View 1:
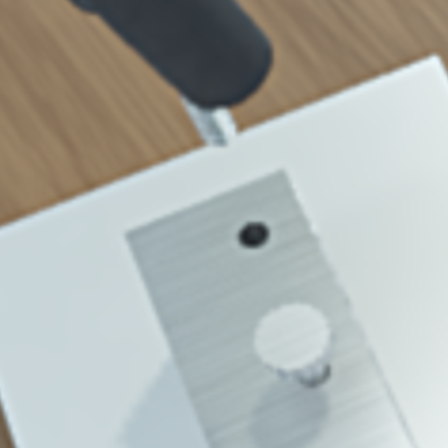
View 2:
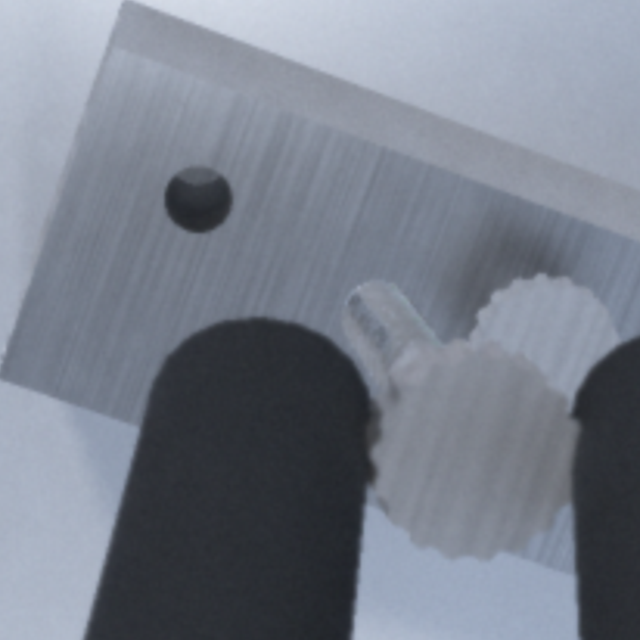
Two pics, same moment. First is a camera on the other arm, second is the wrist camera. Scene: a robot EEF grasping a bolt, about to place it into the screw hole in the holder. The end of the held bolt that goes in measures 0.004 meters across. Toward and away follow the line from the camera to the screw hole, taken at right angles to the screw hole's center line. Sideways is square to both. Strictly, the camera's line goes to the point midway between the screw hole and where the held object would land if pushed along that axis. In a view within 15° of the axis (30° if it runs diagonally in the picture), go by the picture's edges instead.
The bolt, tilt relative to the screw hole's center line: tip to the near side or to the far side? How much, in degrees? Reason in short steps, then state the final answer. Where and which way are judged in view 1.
Tip at (219, 133)
10 mm back along its center line: (195, 85)
If it were straight, that would be at (190, 80)
The difference has a component of 6.6 px to the near side
At about 7.44 px/mm, that's 6.6 / 7.44 = 0.9 mm
Its back end leans asin(0.9 / 10) = 5° that way, so its tip points to the far side
Final answer: 5° to the far side

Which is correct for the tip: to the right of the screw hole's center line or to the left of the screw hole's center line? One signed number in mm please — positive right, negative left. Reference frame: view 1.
2.6

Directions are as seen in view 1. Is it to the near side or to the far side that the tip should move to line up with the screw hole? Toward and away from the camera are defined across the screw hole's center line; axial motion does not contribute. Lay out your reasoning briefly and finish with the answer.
Tip at (219, 133), screw hole at (253, 235)
Gap along the axis ≈ 34.4 mm
Pushed straight in, it lands at (299, 275)
Its miss has a component of 56.6 px to the near side
Scale that way ≈ 6.17 px/mm
Offset = 56.6 / 6.17 = 9.2 mm
Final answer: far side

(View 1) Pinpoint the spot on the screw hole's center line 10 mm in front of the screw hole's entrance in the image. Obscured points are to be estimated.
(231, 197)

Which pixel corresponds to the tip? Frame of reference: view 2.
(376, 315)

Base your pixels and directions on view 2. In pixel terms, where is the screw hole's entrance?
(198, 199)

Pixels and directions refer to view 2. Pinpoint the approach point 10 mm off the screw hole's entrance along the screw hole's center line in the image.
(199, 229)

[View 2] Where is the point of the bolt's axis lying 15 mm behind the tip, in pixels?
(424, 383)

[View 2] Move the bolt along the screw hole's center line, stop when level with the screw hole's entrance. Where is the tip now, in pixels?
(342, 198)
